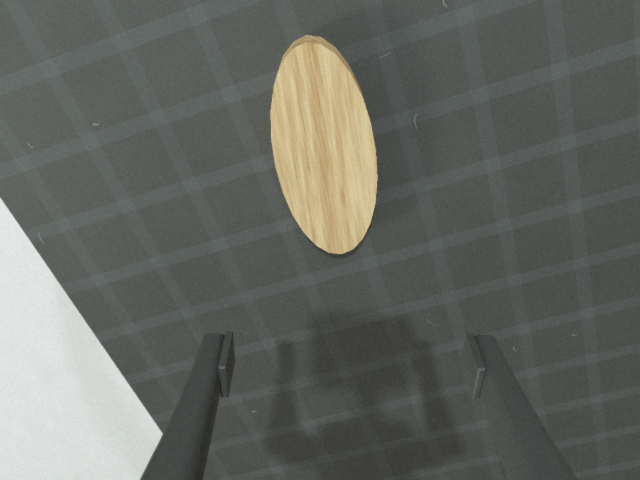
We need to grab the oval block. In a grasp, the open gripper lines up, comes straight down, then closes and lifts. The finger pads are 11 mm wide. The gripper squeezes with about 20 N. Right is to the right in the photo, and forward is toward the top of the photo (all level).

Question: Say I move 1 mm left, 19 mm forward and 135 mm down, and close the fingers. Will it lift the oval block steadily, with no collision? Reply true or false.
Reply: true

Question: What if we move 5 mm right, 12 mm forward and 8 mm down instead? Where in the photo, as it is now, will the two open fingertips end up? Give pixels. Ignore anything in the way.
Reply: (251, 295) and (478, 296)

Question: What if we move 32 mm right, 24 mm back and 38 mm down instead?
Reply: (340, 326) and (519, 327)
